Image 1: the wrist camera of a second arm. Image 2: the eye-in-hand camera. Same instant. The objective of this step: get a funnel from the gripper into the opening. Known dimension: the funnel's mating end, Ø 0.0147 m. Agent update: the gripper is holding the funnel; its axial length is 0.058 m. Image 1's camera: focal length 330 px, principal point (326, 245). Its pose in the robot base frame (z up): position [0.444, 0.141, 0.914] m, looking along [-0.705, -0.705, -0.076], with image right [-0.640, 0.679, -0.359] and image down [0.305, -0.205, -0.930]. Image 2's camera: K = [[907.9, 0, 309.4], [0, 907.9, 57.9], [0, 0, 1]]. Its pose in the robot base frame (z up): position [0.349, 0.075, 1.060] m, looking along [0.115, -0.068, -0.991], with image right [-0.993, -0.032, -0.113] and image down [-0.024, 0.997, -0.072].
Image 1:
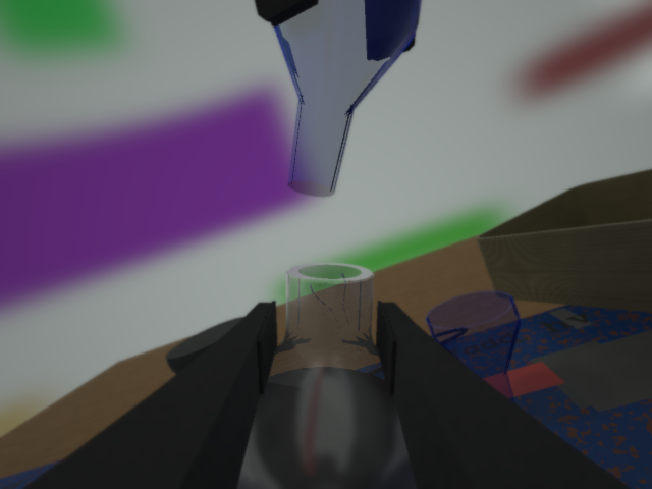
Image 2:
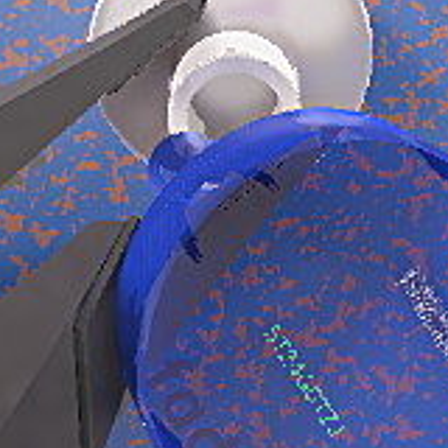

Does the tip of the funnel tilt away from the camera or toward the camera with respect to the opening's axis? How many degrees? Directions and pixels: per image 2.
away, 5°
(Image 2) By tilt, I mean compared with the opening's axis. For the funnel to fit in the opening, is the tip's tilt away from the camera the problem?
Yes
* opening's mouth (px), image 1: (330, 271)
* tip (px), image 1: (311, 189)
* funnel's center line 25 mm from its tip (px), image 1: (327, 97)
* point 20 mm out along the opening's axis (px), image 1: (331, 198)
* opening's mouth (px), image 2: (235, 119)
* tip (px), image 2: (184, 168)
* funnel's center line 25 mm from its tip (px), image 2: (236, 222)
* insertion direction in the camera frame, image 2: [-0.09, -0.26, 0.96]
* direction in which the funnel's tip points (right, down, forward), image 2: [-0.39, -0.17, 0.90]
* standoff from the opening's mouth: 22.3 mm
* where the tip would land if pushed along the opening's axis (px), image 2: (189, 121)
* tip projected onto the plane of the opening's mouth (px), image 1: (309, 275)
